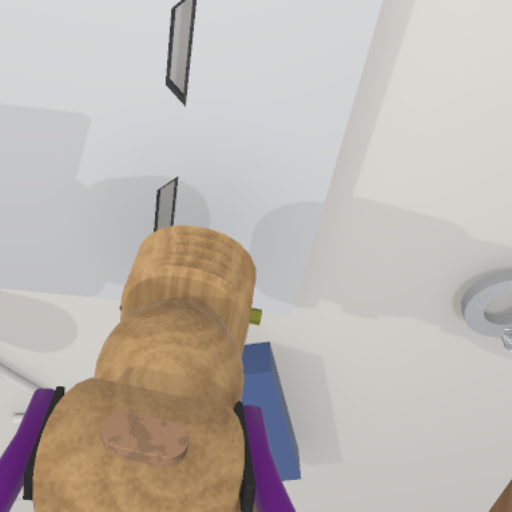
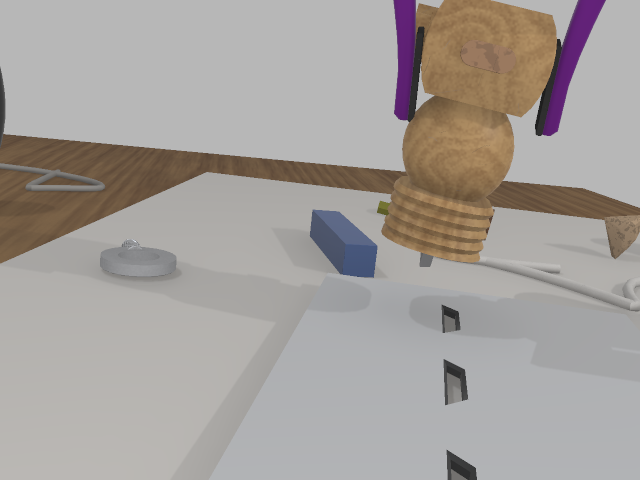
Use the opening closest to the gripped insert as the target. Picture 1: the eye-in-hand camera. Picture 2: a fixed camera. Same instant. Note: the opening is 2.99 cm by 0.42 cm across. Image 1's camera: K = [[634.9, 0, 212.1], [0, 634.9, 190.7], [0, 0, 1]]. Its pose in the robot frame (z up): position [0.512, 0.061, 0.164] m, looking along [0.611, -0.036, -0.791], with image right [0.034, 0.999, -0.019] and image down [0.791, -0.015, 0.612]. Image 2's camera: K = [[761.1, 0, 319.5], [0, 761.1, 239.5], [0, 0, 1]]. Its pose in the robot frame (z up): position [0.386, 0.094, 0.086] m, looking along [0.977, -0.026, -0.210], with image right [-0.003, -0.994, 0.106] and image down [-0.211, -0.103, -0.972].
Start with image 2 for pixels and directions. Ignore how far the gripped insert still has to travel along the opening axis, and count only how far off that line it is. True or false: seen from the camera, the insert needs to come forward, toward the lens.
True
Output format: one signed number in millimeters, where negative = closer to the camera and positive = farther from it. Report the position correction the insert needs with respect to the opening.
-1.7
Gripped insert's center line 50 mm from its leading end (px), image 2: (465, 120)
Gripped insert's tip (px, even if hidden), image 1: (197, 270)
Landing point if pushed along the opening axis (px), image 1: (199, 226)
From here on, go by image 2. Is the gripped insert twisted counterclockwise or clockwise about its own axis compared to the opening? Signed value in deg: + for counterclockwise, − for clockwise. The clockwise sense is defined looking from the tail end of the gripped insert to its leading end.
-0.1
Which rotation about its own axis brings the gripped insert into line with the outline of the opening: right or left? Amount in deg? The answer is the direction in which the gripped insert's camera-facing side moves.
Right, 0.1 degrees
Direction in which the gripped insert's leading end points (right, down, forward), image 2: [-0.24, 0.94, 0.24]
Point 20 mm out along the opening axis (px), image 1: (159, 261)
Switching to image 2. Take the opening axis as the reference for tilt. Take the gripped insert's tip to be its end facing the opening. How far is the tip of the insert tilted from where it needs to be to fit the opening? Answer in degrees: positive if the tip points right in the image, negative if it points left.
-8.1°
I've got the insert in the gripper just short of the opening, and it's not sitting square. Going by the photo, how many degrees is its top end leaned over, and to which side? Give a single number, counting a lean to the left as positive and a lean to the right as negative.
-8.1°
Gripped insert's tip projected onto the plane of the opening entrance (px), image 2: (417, 312)
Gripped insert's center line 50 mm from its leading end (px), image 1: (160, 412)
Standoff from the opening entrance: 20.0 mm
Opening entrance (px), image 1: (164, 218)
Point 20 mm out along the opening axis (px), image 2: (458, 264)
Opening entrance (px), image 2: (450, 319)
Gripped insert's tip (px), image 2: (425, 258)
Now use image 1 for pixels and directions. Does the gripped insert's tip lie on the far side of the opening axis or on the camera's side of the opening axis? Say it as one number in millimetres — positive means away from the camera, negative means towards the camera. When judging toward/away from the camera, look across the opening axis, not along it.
2.4
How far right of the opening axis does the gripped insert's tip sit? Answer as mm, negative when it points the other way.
11.7
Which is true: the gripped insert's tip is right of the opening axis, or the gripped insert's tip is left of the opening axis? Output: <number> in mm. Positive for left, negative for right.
-11.7
